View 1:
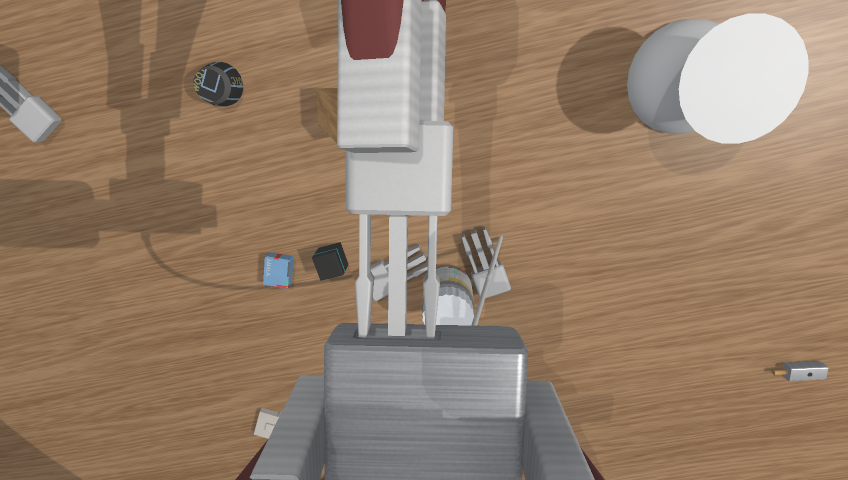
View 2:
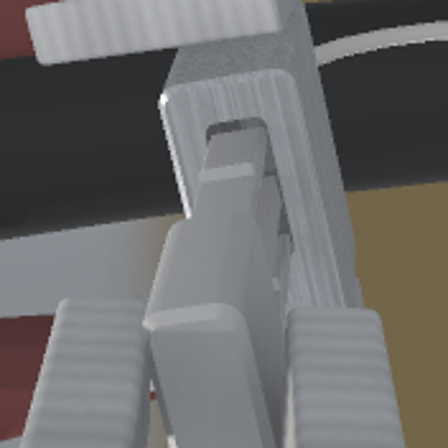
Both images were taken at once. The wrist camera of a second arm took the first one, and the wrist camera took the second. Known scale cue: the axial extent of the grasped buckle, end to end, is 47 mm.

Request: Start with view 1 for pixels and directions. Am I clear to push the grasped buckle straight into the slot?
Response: Yes. It's lined up and straight, so slide it straight in.

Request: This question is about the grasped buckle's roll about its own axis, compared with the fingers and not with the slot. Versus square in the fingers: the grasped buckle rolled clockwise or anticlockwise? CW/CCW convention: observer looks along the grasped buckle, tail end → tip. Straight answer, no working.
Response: Anticlockwise
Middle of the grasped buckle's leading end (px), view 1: [397, 333]
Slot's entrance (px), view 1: [397, 334]
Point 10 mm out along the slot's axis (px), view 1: [398, 291]
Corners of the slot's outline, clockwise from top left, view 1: [356, 327], [440, 329], [441, 340], [351, 338]
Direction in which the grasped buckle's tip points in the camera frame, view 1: [-0.02, 0.99, 0.13]
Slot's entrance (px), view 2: [250, 191]
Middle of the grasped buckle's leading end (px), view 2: [251, 191]
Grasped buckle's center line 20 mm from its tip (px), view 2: [238, 271]
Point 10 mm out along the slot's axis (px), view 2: [244, 228]
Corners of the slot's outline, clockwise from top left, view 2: [203, 125], [264, 115], [296, 256], [236, 265]
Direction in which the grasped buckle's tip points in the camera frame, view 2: [0.10, -0.26, 0.96]
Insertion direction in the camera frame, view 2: [0.09, -0.26, 0.96]
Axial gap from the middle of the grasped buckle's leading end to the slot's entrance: 0.2 mm
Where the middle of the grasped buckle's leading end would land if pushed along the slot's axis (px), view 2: [252, 190]
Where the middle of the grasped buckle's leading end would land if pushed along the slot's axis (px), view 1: [397, 333]
